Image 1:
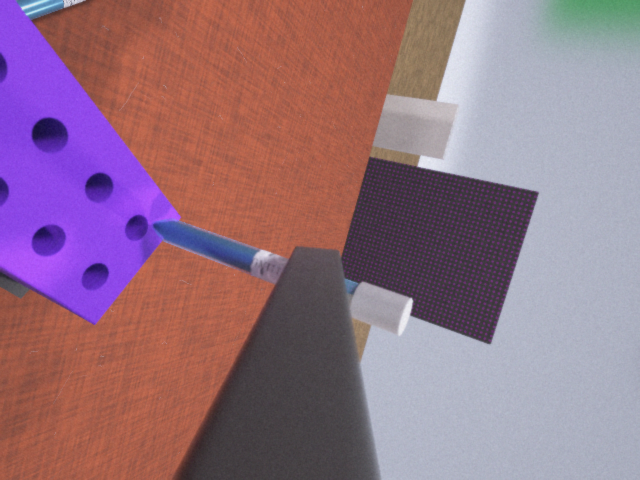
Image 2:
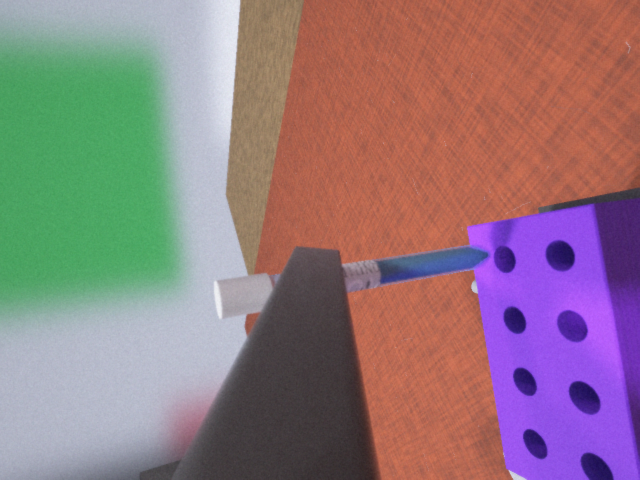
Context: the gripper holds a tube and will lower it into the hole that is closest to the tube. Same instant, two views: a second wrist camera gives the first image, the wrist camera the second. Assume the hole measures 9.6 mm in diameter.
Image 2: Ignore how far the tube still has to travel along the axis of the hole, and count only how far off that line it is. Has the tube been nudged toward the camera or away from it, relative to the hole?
Away from it
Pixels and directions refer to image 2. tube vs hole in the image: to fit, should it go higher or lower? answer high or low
low
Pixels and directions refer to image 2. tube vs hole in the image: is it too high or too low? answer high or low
high
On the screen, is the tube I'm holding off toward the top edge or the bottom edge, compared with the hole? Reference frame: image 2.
top
